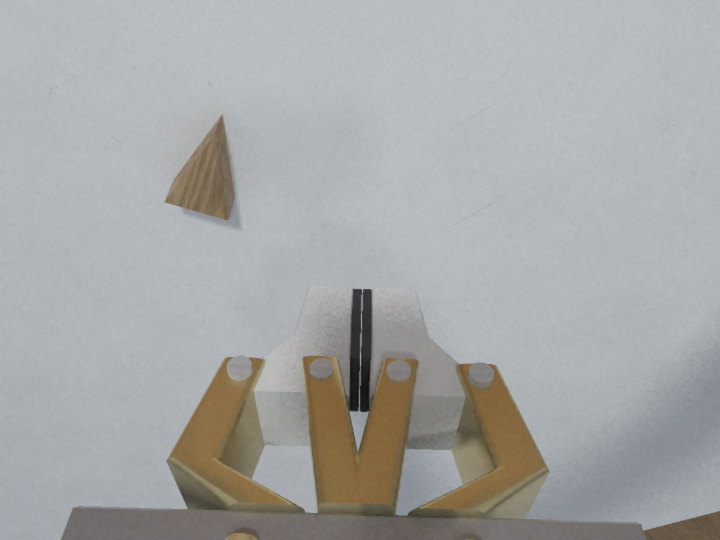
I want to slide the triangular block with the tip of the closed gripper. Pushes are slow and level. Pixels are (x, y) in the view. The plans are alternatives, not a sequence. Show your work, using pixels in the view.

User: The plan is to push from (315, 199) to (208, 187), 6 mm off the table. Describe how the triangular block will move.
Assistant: Center of mass: (206, 176)
Looking along the push, its line passes 11 mm left of the center of mass.
Pushing on the left turns it clockwise.
Answer: It slides, and turns clockwise by about 55° (seen from above).

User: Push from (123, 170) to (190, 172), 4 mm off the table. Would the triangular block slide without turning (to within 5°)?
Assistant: Center of mass: (206, 176)
Looking along the push, its line passes 3 mm right of the center of mass.
The fingertip meets that side 38° from head-on, so it slides along it, and the force ends up right of the center of mass.
That turns it counterclockwise.
Answer: No

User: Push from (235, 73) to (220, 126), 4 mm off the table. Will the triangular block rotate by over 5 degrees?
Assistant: Center of mass: (206, 176)
The line of the push goes through the center of mass.
That leaves almost no lever to turn it.
Answer: No

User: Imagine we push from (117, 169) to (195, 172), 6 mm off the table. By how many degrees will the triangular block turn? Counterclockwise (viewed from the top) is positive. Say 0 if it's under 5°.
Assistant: Center of mass: (206, 176)
Looking along the push, its line passes 1 mm right of the center of mass.
The fingertip meets that side 38° from head-on, so it slides along it, and the force ends up right of the center of mass.
That turns it counterclockwise.
Answer: 39

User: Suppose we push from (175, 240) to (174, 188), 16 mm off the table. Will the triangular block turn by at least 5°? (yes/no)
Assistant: Center of mass: (206, 176)
Looking along the push, its line passes 17 mm left of the center of mass.
Pushing on the left turns it clockwise.
Answer: yes
